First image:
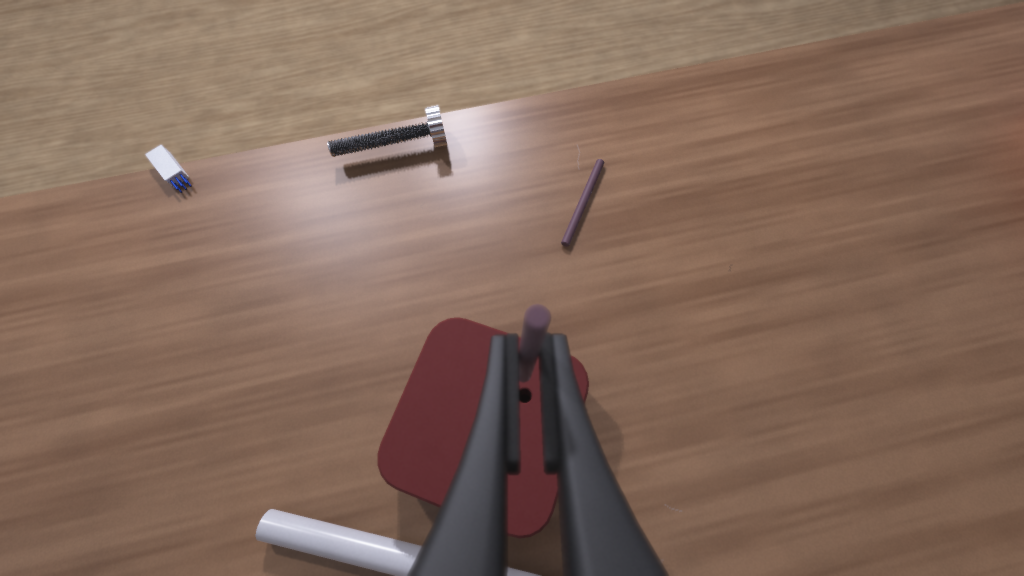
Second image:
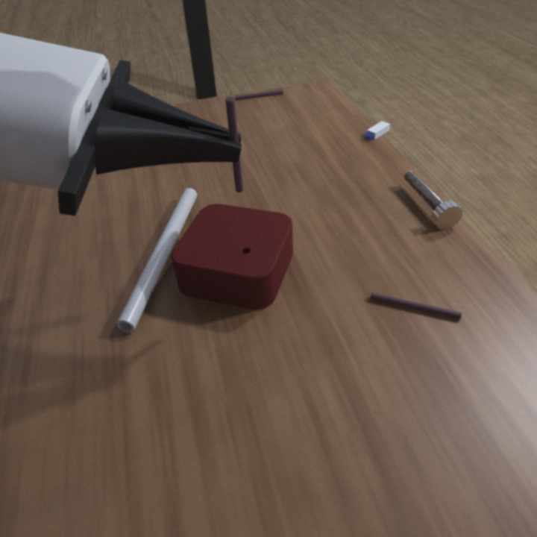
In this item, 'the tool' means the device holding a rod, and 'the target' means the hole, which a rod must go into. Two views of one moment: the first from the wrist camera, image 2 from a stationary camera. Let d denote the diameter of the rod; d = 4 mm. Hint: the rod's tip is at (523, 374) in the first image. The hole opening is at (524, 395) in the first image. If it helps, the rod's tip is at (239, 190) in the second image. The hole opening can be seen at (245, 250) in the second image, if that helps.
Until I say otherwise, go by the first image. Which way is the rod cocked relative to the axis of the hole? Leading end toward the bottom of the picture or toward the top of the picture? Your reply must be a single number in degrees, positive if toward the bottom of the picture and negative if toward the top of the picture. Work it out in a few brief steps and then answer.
Leading end at (523, 374)
30 mm back along its center line: (530, 346)
If it were straight, that would be at (523, 346)
The difference has a component of 0.1 px toward the bottom of the picture
At about 5.02 px/mm, that's 0.1 / 5.02 = 0.0 mm
Its back end leans asin(0.0 / 30) = 0° that way
Answer: 0

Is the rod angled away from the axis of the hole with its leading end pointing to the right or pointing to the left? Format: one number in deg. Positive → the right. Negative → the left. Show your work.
Leading end at (523, 374)
30 mm back along its center line: (530, 346)
If it were straight, that would be at (523, 346)
The difference has a component of 7.2 px to the right
At about 5.12 px/mm, that's 7.2 / 5.12 = 1.4 mm
Its back end leans asin(1.4 / 30) = 3° that way, so its leading end points to the left
Answer: -3

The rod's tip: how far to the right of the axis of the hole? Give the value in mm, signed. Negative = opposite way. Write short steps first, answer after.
Leading end at (523, 374), hole at (524, 395)
Gap along the axis ≈ 40.5 mm
Pushed straight in, it lands at (523, 396)
Its miss has a component of 1.1 px to the left
Scale that way ≈ 2.9 px/mm
Offset = 1.1 / 2.9 = 0.4 mm
Answer: -0.4

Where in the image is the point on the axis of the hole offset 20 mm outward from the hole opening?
(524, 386)

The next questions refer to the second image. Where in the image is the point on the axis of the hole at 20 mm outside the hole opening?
(242, 222)

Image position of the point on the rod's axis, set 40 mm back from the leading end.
(231, 119)

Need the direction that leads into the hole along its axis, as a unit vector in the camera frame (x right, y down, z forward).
[0.05, 0.73, 0.68]

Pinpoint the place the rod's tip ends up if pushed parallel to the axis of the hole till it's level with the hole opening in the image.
(245, 250)

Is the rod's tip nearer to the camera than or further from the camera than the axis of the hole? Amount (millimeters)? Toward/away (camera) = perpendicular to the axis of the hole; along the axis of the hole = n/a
further, 0.4 mm
